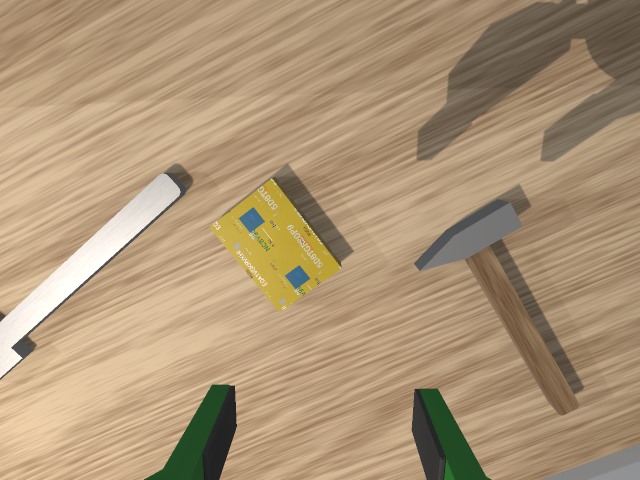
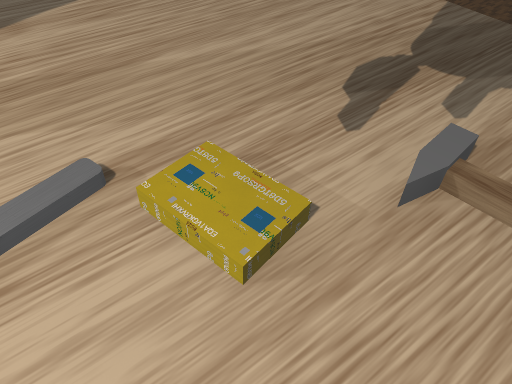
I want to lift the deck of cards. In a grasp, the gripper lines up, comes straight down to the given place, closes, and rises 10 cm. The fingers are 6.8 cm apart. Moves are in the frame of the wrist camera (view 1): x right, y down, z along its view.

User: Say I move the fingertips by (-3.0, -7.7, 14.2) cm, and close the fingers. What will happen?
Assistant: A finger hits the deck of cards on the way in.

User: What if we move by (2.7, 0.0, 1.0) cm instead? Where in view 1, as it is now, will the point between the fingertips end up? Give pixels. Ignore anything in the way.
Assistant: (389, 397)

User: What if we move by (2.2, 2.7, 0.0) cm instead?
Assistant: (380, 477)

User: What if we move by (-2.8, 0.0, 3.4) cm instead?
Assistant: (264, 376)

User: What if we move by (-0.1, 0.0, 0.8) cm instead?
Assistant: (322, 399)

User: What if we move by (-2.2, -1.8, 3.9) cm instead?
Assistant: (278, 335)

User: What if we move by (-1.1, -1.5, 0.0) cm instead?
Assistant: (294, 367)

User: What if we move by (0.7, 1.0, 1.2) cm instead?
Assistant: (340, 418)
